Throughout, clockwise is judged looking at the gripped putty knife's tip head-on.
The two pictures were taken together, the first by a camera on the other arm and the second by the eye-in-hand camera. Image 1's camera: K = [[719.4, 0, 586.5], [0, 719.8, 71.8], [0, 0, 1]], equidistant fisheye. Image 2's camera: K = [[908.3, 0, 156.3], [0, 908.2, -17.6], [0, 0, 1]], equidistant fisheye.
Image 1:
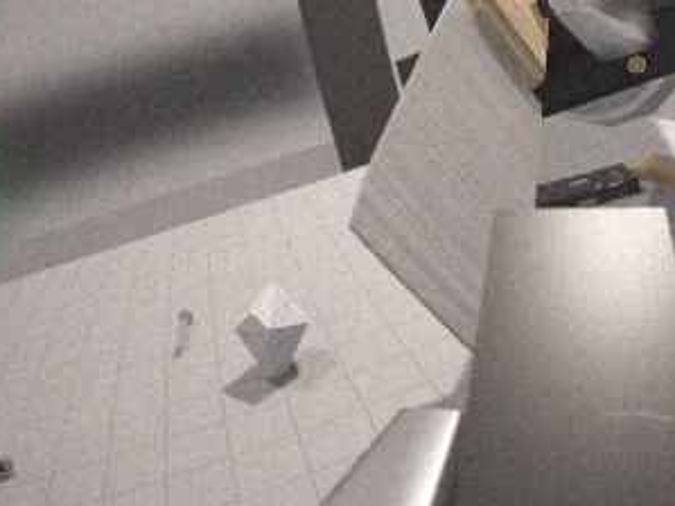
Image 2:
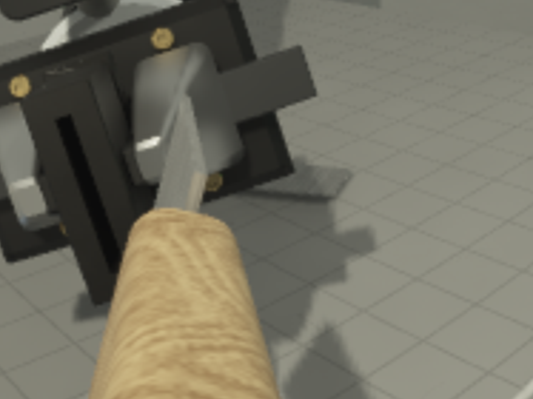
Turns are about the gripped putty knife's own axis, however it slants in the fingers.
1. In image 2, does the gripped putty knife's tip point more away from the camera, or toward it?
away
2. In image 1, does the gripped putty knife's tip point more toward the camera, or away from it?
toward
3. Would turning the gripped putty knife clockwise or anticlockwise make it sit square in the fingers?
clockwise
